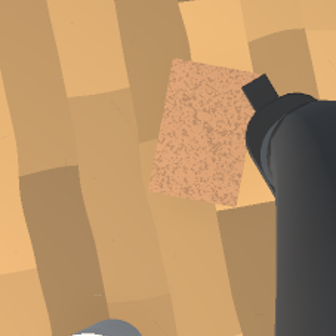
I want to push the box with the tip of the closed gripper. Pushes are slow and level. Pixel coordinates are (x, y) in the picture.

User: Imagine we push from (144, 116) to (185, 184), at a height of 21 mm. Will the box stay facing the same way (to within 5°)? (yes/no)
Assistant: no
